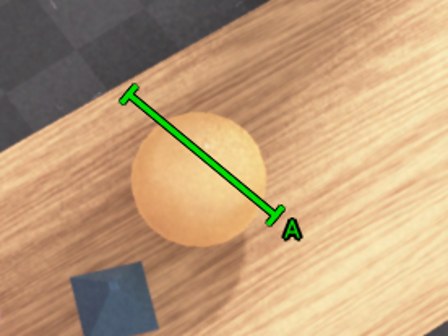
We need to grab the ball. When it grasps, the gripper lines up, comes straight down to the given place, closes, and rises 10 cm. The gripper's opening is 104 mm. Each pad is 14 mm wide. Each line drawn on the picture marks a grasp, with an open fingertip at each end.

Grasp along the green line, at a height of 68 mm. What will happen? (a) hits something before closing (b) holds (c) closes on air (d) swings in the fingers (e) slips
e
